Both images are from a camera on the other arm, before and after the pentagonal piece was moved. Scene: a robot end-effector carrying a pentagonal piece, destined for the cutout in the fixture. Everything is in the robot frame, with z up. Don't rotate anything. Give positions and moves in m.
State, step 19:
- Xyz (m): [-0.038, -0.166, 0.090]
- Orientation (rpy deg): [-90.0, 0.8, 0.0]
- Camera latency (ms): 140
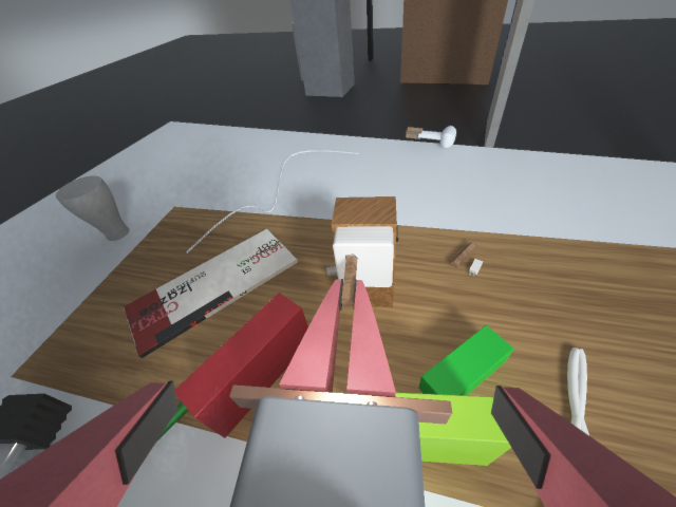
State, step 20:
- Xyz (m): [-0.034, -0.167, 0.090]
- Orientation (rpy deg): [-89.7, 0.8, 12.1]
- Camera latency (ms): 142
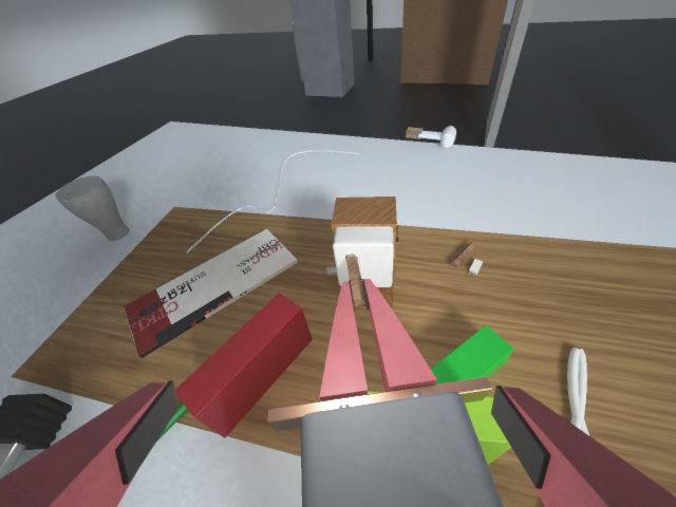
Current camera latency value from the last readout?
142 ms
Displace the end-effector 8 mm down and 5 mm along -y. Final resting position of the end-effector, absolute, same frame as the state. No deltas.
[-0.034, -0.172, 0.082]
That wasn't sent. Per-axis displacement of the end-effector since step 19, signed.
[0.004, -0.001, 0.000]
